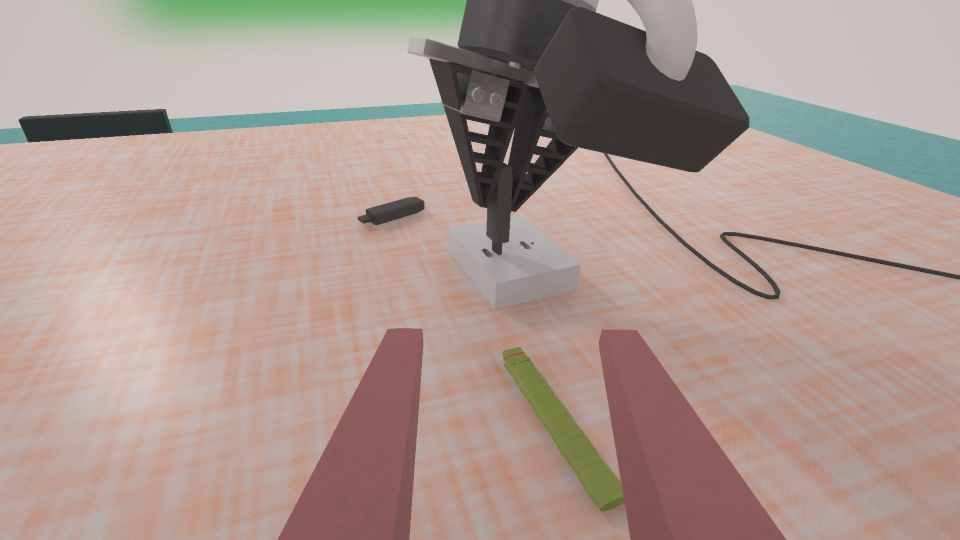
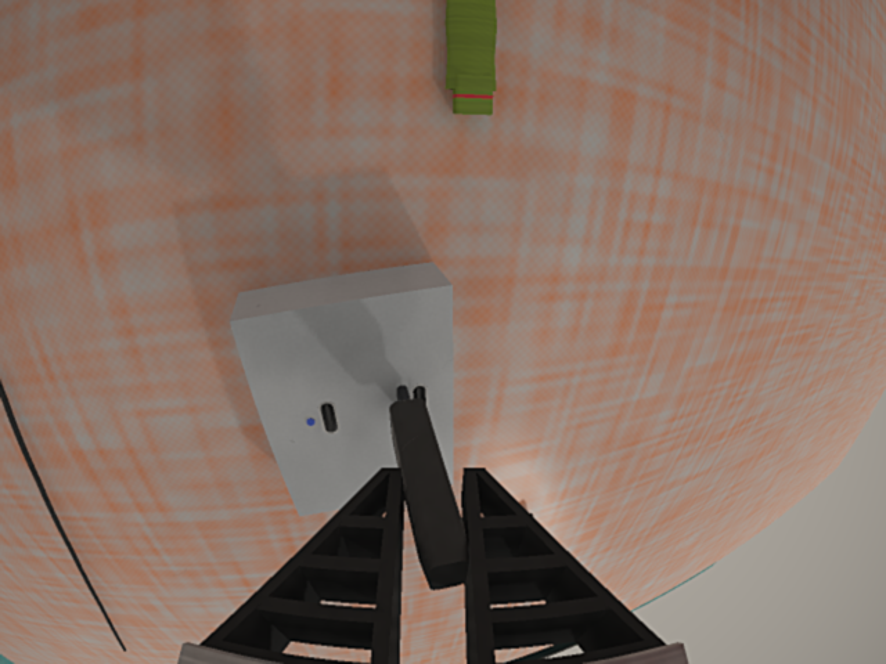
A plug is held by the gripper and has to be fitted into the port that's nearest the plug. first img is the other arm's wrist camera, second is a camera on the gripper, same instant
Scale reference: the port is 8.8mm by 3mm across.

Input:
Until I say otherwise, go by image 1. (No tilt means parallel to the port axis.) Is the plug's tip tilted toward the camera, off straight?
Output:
Yes.
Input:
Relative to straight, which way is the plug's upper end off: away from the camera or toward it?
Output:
Its upper end is off away from the camera.
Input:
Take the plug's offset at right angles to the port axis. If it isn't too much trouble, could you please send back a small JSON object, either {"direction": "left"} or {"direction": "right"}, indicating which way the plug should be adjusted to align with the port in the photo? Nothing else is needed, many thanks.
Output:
{"direction": "left"}
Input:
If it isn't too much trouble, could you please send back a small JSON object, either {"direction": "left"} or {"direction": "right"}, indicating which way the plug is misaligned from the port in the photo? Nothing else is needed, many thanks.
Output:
{"direction": "right"}
